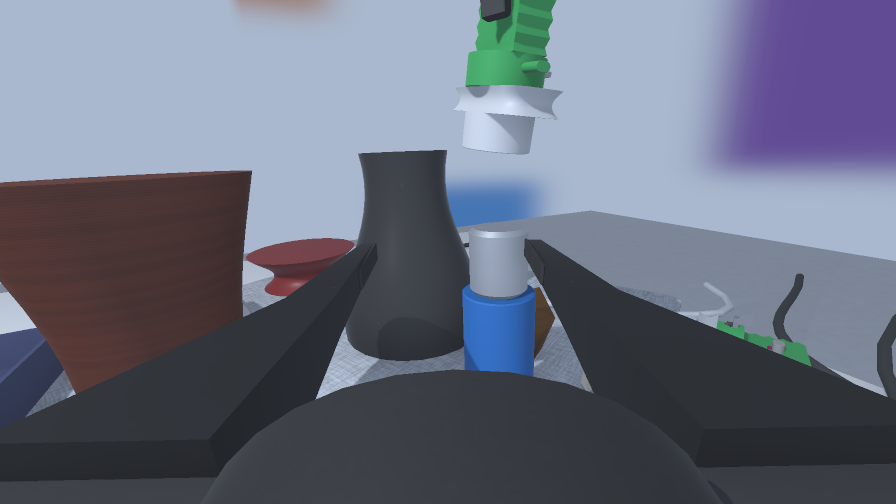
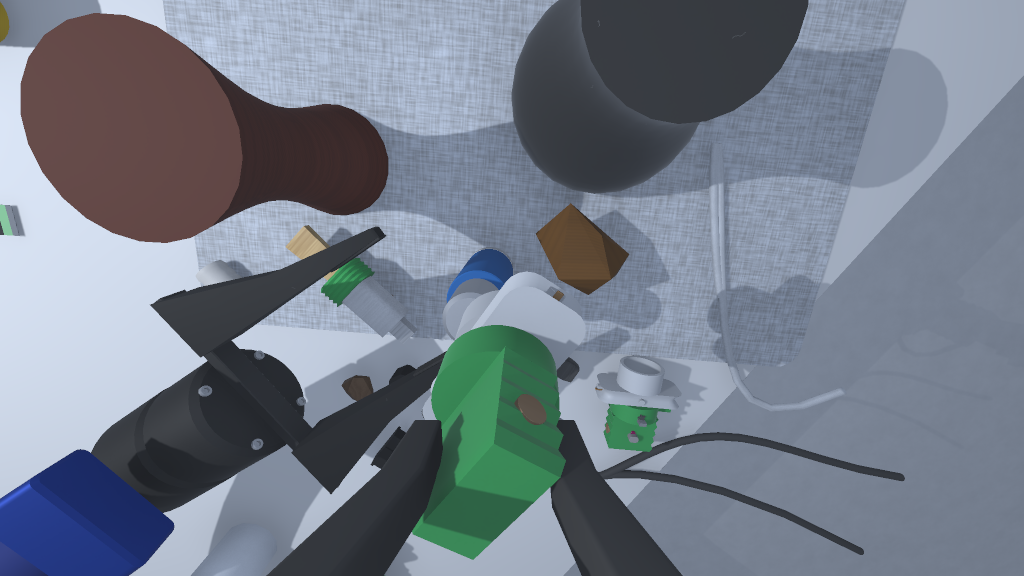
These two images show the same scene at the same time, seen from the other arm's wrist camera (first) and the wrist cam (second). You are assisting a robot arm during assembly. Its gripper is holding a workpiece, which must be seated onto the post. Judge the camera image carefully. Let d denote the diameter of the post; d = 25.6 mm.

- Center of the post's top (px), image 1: (498, 226)
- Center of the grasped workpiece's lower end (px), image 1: (495, 149)
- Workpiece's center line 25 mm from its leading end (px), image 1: (503, 90)
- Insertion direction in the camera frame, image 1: [0.04, 0.96, 0.26]
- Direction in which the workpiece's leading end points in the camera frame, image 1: [-0.09, 0.93, 0.36]
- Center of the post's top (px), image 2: (470, 321)
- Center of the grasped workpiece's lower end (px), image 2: (504, 329)
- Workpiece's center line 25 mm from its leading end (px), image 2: (499, 374)
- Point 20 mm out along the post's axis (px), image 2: (463, 339)
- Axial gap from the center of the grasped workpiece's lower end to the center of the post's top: 32.1 mm
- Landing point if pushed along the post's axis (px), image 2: (508, 301)
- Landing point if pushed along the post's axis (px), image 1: (495, 218)
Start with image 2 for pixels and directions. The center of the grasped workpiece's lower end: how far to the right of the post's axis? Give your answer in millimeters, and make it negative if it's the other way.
13.8
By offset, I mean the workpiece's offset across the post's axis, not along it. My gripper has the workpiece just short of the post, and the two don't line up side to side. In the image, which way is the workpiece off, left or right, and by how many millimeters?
Right, 13.8 mm
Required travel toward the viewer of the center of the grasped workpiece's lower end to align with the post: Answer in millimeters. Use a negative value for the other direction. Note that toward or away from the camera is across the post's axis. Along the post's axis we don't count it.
-13.4
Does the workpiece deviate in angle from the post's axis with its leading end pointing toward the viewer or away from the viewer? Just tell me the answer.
Toward
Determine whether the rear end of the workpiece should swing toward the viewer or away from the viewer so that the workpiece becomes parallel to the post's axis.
Toward
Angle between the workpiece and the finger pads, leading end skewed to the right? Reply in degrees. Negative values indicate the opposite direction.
1
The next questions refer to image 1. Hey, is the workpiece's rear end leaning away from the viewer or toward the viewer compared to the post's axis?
Toward
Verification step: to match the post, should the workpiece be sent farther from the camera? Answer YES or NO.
NO
